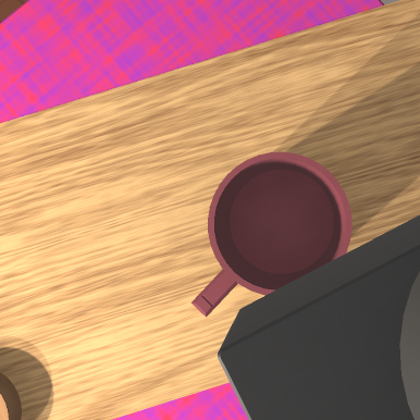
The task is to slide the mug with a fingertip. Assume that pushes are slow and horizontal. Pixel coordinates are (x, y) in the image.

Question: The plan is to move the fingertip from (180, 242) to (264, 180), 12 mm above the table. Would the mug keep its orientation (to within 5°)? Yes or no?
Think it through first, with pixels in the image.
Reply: In the image, it goes mostly right.
The center of mass is at (274, 229).
The push's line passes above the center of mass.
Pushing right, above the center of mass, turns it clockwise.
Answer: No
